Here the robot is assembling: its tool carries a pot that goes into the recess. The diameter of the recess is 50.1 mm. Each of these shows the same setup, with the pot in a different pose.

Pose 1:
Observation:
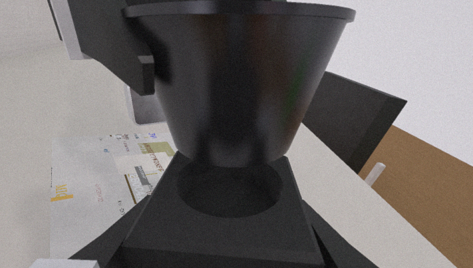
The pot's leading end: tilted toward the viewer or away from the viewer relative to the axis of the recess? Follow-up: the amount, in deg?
Toward, 0.1°
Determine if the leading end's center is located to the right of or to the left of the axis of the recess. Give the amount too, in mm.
Right, 0.5 mm
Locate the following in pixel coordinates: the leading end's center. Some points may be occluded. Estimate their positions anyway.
(231,137)
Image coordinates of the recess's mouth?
(229,178)

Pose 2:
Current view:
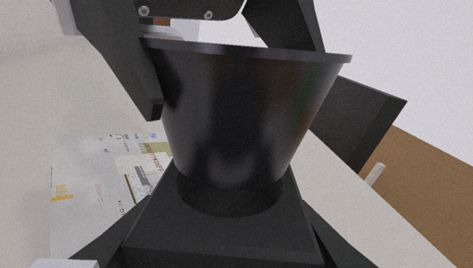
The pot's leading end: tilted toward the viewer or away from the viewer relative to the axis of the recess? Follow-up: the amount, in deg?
Toward, 2.2°
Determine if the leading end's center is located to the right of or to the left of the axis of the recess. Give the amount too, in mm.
Left, 0.1 mm
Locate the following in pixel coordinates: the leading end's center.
(229,156)
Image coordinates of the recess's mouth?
(229,178)

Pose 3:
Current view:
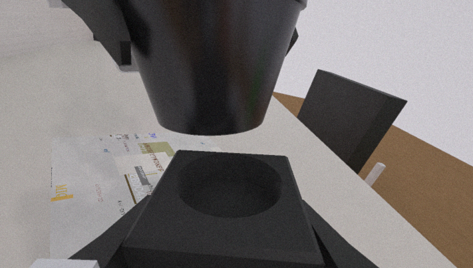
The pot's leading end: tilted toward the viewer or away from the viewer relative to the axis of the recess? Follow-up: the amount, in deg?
Toward, 2.3°
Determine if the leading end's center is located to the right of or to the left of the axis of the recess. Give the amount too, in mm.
Left, 8.7 mm
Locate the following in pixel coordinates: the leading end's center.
(211,116)
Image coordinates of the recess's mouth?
(229,178)

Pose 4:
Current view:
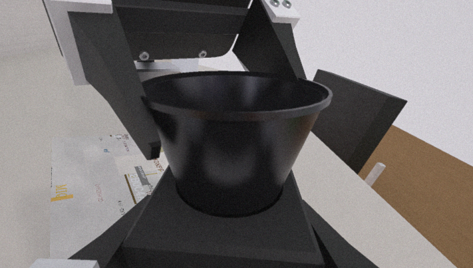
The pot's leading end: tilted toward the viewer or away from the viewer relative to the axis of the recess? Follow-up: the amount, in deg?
0.0°
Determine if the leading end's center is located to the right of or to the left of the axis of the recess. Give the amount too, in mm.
0.0 mm
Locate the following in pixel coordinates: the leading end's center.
(229,178)
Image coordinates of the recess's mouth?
(229,178)

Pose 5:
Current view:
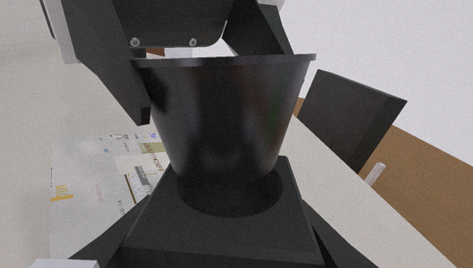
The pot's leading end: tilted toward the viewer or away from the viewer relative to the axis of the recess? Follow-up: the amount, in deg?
Toward, 4.8°
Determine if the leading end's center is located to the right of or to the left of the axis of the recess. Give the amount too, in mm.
Left, 2.9 mm
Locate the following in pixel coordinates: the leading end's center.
(223,157)
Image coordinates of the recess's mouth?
(229,178)

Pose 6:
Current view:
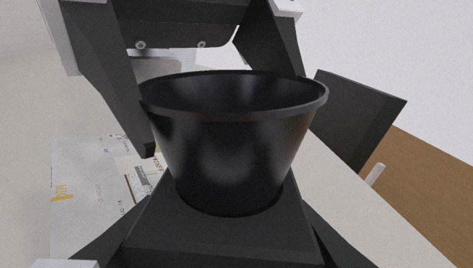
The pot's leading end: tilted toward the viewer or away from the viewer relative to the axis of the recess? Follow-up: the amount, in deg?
Away, 0.7°
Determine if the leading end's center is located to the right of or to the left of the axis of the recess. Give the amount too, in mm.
Left, 0.4 mm
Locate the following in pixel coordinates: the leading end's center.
(228,177)
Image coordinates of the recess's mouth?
(229,178)

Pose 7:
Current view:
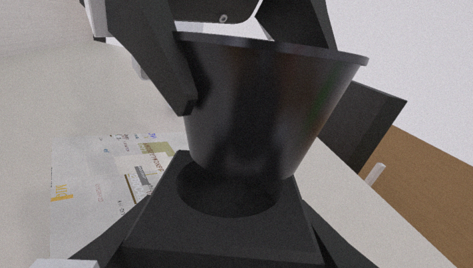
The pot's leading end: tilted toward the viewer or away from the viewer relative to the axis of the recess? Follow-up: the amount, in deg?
Toward, 4.3°
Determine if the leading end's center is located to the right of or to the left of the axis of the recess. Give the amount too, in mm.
Right, 5.7 mm
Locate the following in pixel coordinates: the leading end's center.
(242,153)
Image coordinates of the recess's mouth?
(229,178)
